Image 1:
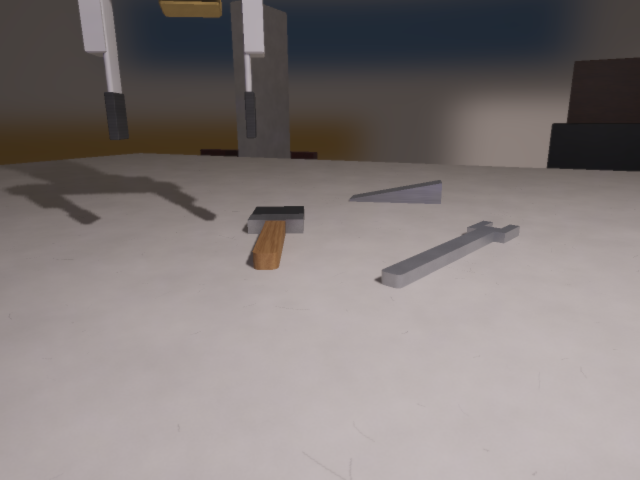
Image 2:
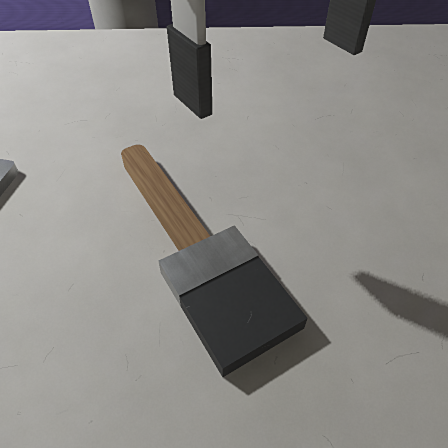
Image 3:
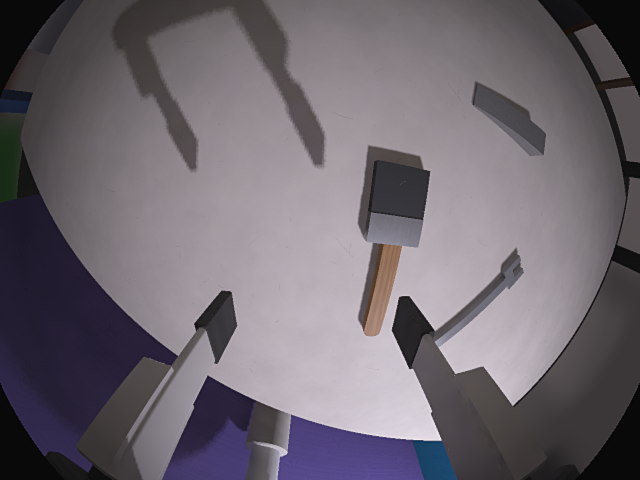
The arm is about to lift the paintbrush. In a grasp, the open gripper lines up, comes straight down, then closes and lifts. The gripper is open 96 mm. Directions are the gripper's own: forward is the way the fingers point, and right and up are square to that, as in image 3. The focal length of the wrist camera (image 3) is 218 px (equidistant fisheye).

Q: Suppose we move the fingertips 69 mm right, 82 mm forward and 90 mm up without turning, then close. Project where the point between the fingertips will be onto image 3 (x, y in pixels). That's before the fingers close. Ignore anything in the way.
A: [397, 169]

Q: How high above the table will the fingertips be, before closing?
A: 5 mm

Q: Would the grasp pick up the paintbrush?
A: Yes.

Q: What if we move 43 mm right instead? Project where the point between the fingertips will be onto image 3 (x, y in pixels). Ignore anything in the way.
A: [386, 314]
